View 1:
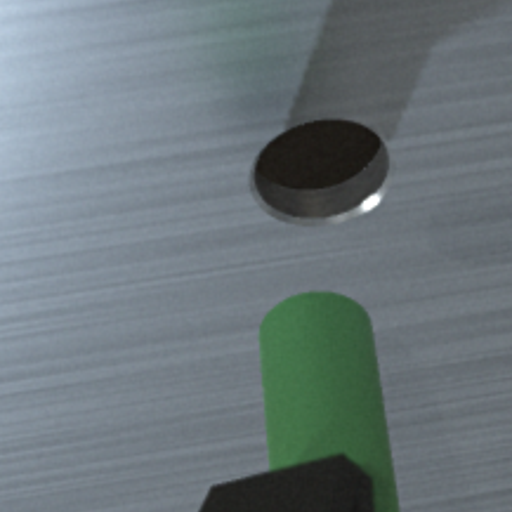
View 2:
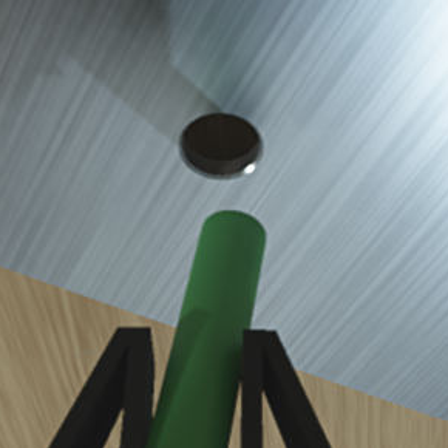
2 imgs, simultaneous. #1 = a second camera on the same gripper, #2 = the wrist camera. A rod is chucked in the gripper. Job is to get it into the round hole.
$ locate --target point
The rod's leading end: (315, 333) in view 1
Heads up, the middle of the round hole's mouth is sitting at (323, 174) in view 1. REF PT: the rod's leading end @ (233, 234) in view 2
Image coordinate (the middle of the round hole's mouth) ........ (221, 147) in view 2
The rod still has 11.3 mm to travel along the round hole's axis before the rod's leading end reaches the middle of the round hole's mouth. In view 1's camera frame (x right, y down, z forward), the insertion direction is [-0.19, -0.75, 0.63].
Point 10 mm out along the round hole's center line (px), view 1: (346, 281)
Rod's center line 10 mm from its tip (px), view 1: (328, 444)
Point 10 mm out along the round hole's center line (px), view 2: (218, 202)
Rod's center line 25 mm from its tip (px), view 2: (195, 411)
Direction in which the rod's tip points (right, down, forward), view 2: [0.15, -0.68, 0.72]
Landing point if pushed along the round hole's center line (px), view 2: (235, 171)
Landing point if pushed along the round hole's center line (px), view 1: (291, 211)

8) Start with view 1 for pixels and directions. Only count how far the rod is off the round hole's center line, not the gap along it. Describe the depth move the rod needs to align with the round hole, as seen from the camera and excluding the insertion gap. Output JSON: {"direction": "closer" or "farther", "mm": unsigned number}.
{"direction": "closer", "mm": 3}

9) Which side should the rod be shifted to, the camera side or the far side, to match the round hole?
The camera side, 3 mm.

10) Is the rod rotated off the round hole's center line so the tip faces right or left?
Right

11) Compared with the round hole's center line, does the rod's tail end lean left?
Yes

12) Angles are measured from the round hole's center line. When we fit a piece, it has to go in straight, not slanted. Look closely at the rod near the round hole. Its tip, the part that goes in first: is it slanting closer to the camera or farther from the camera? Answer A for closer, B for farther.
B

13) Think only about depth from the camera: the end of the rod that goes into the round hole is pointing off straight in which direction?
Away from the camera

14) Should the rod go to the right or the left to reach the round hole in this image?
The right

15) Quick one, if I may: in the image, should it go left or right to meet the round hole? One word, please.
right

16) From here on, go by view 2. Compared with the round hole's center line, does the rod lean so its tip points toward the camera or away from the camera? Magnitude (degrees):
0 degrees

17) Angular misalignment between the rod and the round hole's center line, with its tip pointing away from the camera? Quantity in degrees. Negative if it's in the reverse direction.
0

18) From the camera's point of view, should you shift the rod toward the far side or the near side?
The near side

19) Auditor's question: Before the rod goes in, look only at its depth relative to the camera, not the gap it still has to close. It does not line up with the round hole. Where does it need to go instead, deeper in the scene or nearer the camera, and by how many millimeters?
Nearer the camera, 4 mm
